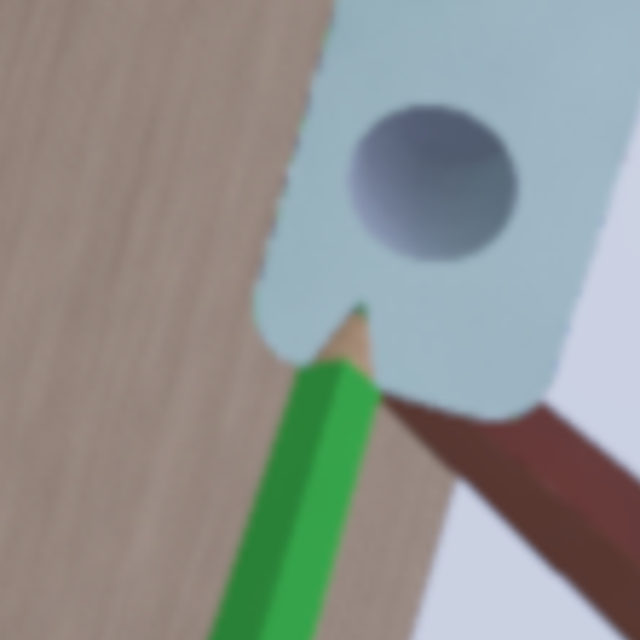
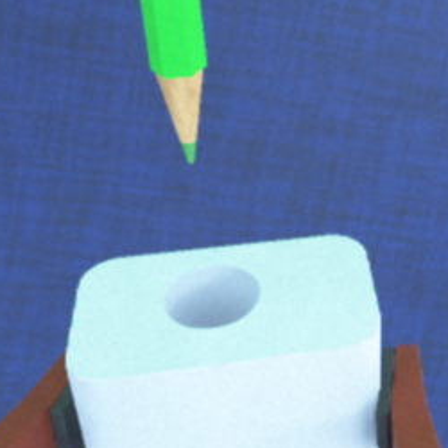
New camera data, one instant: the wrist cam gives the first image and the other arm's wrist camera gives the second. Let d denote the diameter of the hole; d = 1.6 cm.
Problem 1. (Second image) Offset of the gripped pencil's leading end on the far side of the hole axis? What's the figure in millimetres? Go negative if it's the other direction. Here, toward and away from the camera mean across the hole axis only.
3.0
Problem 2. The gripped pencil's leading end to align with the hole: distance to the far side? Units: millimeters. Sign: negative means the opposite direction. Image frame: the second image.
-3.0
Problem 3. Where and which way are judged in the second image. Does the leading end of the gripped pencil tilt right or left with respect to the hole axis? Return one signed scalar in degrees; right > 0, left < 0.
0
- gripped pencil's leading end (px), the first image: (361, 305)
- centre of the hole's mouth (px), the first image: (432, 184)
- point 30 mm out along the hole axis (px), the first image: (390, 328)
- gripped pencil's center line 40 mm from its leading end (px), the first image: (288, 547)
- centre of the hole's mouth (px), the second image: (212, 295)
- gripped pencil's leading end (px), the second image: (191, 161)
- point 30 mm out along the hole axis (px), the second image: (193, 147)
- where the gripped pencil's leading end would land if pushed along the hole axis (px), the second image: (207, 285)
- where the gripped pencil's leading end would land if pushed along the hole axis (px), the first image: (400, 184)
